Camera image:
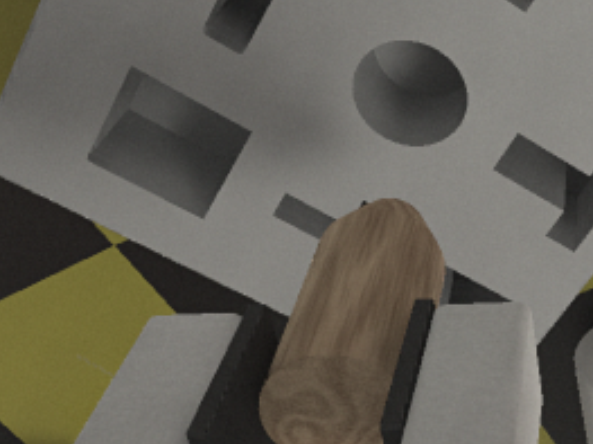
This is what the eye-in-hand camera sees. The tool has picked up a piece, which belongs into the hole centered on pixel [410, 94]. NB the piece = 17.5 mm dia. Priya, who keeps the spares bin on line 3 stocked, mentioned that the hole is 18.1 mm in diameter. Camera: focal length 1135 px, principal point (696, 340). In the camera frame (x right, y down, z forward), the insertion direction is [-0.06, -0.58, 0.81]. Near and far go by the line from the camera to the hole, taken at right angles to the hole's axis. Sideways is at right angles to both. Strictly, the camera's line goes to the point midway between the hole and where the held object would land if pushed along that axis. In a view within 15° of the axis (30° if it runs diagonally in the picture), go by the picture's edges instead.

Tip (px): (392, 226)
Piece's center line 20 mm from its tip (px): (370, 301)
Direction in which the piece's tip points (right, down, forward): [-0.07, -0.58, 0.81]
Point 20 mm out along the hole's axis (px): (391, 151)
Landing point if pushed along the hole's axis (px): (415, 150)
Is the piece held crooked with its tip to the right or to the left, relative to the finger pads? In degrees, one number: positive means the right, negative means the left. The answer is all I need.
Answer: -1.5
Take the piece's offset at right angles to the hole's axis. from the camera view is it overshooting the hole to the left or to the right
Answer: to the right
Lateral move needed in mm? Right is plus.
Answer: -3.5 mm
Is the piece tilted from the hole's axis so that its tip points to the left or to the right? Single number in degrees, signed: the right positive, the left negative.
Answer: -0.4
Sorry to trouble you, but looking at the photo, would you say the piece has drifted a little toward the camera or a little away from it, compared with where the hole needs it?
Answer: away
